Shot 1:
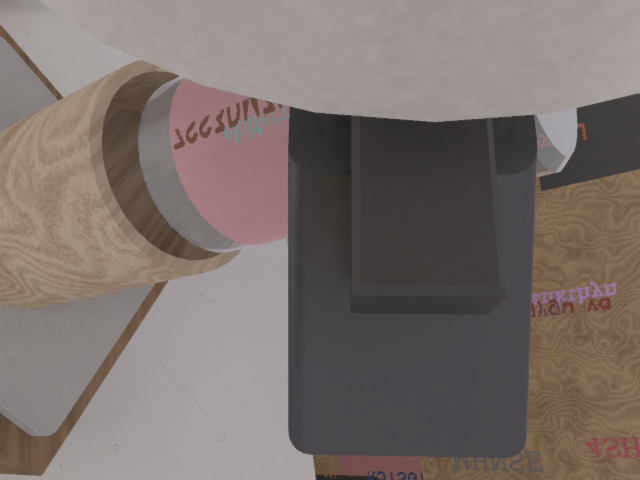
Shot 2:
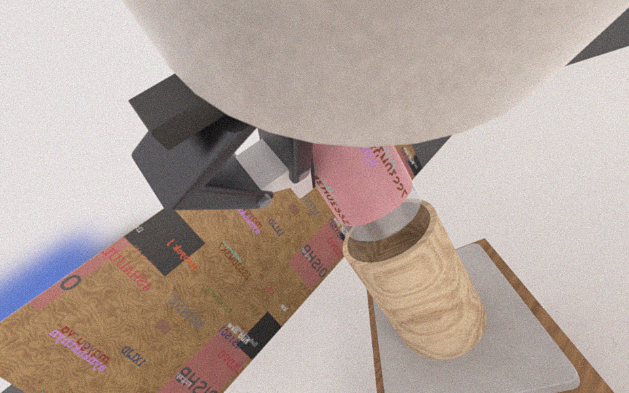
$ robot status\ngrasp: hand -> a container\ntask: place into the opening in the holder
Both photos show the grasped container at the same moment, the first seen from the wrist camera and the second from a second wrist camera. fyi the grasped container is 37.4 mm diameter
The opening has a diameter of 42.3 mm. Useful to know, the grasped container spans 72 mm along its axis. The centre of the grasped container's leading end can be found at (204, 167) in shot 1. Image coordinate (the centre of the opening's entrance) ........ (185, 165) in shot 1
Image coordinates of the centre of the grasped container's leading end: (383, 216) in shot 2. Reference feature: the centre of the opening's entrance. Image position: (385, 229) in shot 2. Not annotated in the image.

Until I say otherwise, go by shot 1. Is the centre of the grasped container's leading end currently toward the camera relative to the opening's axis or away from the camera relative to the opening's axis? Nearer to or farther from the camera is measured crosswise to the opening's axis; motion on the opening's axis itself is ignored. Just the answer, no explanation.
toward
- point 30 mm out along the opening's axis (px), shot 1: (291, 126)
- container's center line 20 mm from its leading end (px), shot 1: (276, 141)
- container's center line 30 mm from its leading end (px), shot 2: (352, 164)
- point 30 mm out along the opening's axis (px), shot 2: (355, 179)
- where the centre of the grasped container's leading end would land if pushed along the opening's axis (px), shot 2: (389, 226)
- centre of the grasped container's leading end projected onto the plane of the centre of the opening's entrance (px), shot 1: (183, 174)

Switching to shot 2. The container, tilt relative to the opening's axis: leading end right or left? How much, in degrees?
0°

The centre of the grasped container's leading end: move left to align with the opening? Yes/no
yes

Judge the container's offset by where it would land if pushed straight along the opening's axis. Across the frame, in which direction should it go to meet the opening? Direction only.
left
